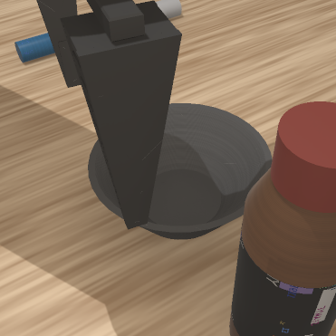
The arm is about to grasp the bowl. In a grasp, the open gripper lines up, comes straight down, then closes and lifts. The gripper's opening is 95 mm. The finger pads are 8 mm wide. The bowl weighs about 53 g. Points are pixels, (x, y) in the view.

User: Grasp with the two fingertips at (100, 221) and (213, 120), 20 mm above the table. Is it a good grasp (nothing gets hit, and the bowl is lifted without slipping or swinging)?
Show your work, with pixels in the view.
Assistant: Way in: clear.
The fingers overlap it by 13 mm from their tips.
Width at the pads: 89 mm
Once gripped, the pads press on it about 10° from head-on.
Weight: about 53 g
Center of mass: (180, 183), 13 mm horizontally from the middle of where it's gripped
The pads can hold that.
Answer: Yes.
